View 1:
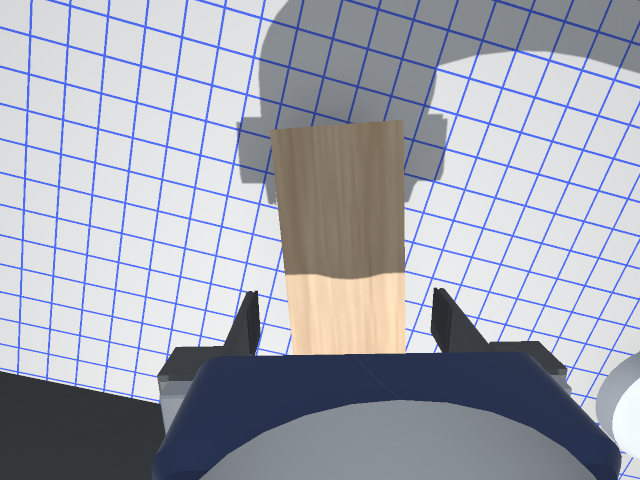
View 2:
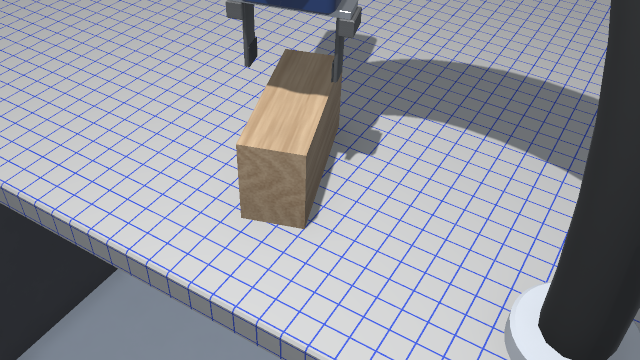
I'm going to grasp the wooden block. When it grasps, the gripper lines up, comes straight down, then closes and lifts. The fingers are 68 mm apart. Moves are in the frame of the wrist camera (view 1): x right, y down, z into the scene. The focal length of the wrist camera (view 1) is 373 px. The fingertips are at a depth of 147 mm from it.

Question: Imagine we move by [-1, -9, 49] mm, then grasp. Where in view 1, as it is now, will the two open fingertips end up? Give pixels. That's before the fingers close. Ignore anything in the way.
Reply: [273, 277] and [402, 275]

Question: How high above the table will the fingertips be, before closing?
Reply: 53 mm

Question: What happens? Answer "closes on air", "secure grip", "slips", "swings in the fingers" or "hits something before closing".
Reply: secure grip

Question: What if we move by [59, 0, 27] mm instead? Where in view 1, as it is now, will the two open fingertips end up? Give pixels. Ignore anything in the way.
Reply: [395, 301] and [540, 299]

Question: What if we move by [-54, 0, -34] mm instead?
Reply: [62, 334] and [286, 331]

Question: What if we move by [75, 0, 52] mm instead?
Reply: [415, 293] and [542, 291]

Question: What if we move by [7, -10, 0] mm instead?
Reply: [277, 288] and [449, 285]
